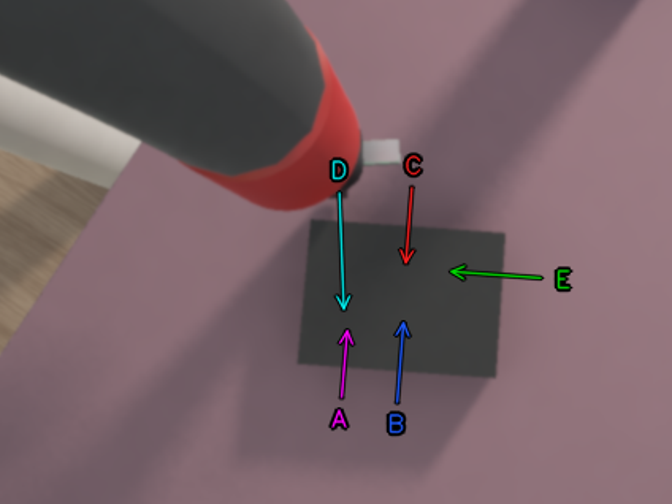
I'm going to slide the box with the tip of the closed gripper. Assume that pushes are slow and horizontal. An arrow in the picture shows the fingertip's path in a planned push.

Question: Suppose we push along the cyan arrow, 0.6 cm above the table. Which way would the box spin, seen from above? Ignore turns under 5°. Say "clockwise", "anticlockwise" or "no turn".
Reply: anticlockwise
